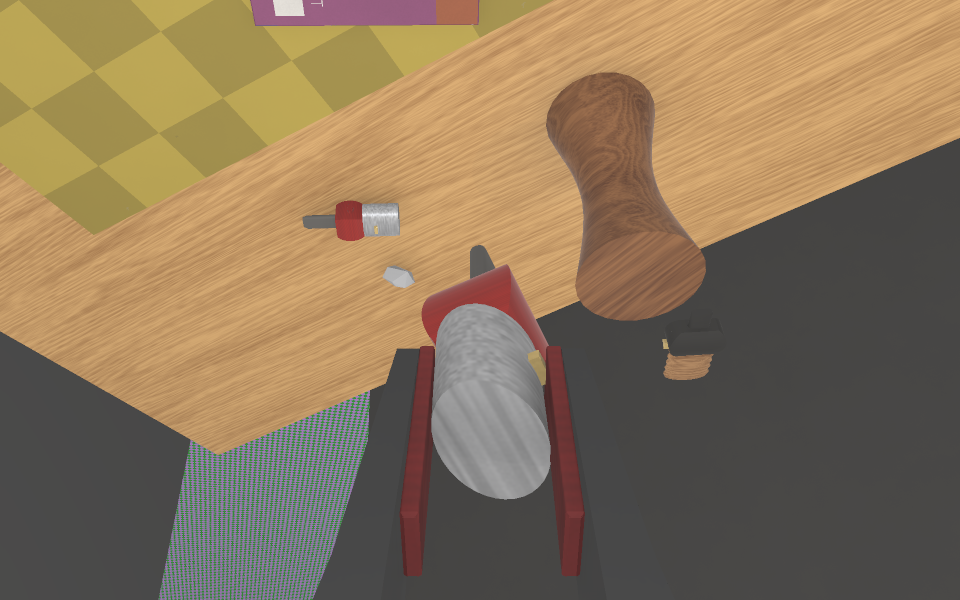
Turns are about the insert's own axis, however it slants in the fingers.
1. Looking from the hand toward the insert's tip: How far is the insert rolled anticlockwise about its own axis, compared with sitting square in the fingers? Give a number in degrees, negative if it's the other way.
25
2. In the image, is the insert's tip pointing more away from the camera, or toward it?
Away
